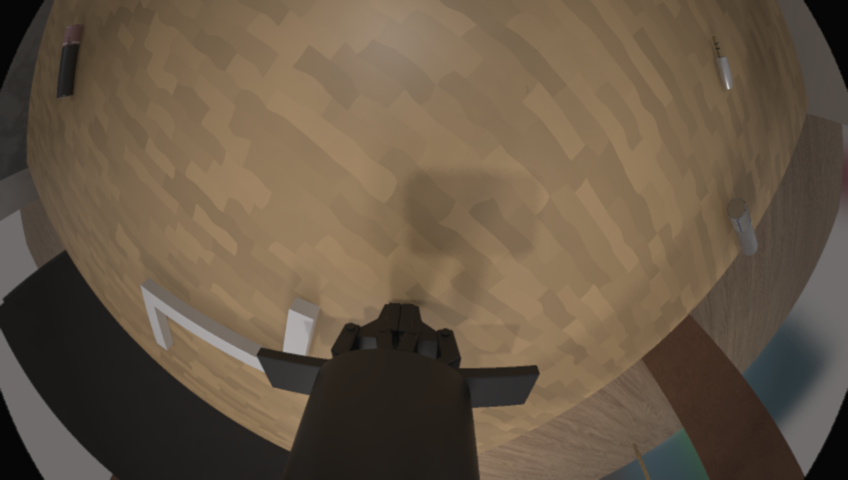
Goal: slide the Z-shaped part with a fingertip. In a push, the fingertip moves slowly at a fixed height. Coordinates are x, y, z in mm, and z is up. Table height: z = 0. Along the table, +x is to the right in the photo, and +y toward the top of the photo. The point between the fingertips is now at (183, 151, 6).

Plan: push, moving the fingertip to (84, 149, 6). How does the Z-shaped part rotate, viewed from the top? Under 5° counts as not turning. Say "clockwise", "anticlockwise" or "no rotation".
anticlockwise

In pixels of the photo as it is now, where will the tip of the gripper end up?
(249, 309)

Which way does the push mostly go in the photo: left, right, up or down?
left

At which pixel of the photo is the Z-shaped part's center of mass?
(211, 332)

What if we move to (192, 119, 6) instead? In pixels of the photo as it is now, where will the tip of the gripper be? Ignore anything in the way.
(418, 357)

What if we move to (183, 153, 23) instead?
(398, 335)
